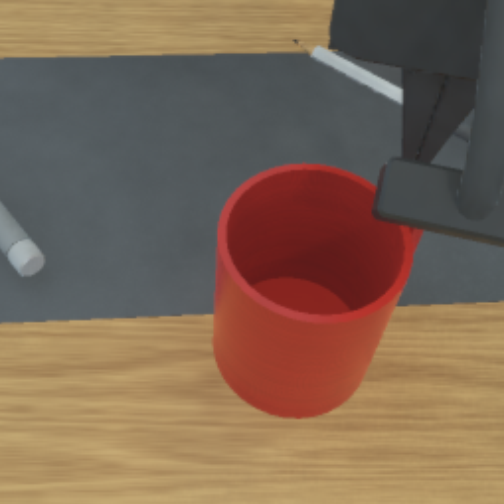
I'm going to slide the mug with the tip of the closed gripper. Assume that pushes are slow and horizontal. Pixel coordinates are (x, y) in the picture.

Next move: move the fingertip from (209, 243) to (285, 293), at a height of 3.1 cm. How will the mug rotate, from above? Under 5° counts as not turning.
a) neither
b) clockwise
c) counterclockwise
a
